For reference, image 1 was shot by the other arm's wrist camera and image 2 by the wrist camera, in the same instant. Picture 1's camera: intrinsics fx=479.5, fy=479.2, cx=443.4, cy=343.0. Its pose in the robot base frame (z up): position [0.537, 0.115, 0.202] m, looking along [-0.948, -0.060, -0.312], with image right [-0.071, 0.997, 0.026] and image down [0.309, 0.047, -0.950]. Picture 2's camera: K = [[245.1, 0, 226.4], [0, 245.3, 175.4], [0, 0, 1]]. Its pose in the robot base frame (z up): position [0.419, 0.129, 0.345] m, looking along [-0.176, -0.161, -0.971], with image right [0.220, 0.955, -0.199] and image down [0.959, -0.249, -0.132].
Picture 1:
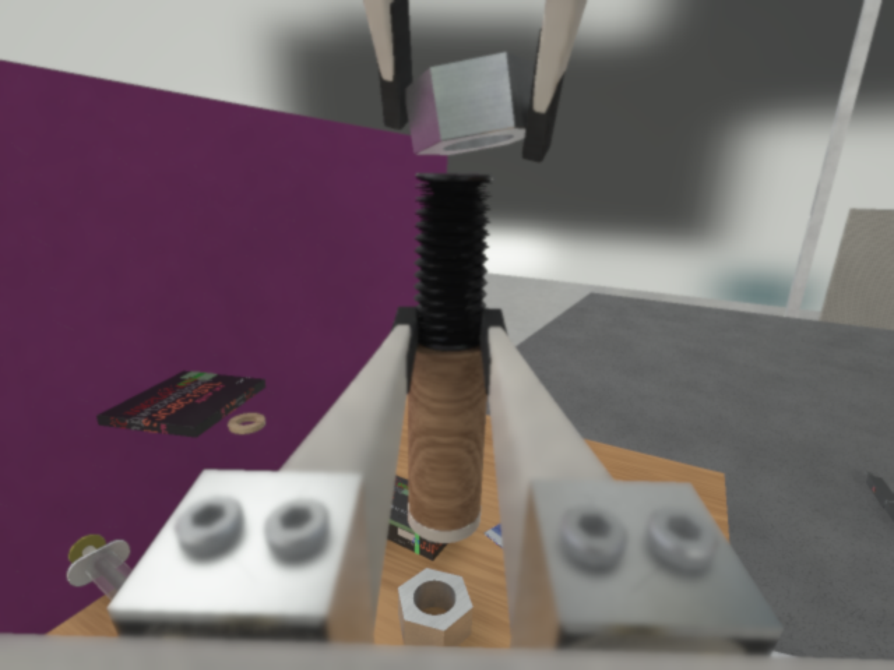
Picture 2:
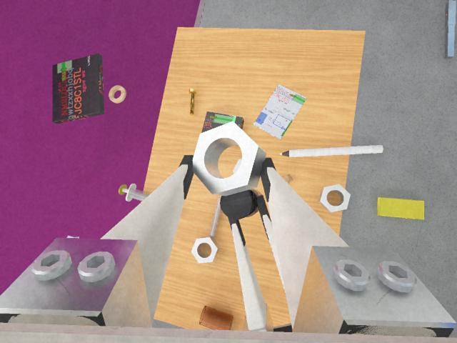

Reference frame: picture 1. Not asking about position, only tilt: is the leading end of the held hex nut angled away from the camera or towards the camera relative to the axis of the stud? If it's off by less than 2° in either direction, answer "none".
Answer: towards
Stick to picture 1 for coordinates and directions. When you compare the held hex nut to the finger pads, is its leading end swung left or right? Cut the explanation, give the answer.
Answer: right
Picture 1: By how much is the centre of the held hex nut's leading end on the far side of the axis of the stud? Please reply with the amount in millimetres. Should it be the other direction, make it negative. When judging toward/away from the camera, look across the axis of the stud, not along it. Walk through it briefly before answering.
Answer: Leading end at (478, 143), stud at (453, 173)
Gap along the axis ≈ 8.0 mm
Pushed straight on, it lands at (476, 173)
Its miss has a component of 1.4 px away from the camera
Scale that way ≈ 0.07 px/mm
Offset = 1.4 / 0.07 = 20.0 mm
Answer: 20.0
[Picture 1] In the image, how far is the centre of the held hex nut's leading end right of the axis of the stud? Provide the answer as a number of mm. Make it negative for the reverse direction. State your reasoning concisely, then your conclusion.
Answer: Leading end at (478, 143), stud at (453, 173)
Gap along the axis ≈ 8.0 mm
Pushed straight on, it lands at (476, 173)
Its miss has a component of 22.9 px right
Scale that way ≈ 3.72 px/mm
Offset = 22.9 / 3.72 = 6.2 mm
Answer: 6.2
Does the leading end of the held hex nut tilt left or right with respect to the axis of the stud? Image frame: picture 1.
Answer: right
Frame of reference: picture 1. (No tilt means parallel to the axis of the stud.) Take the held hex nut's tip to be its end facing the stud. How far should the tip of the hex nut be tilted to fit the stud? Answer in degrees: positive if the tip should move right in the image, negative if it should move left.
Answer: -11°
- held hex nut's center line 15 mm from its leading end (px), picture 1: (470, 85)
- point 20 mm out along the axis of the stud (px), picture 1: (456, 83)
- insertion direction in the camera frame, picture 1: [-0.02, 0.94, 0.35]
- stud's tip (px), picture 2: (236, 202)
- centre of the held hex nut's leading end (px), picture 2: (234, 163)
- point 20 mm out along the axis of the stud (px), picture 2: (229, 203)
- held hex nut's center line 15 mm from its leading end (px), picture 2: (224, 158)
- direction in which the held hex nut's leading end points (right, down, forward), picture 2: [0.38, 0.12, 0.92]
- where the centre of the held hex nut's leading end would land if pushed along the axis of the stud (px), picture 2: (236, 165)
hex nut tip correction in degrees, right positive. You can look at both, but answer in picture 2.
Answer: -12
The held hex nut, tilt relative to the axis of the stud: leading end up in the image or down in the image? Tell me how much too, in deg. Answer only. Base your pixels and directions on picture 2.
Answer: down, 2°
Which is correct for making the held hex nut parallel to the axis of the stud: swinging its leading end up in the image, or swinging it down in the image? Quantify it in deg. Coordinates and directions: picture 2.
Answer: up, 2°
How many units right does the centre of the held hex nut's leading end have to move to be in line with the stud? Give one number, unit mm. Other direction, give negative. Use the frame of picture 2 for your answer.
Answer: -0.6
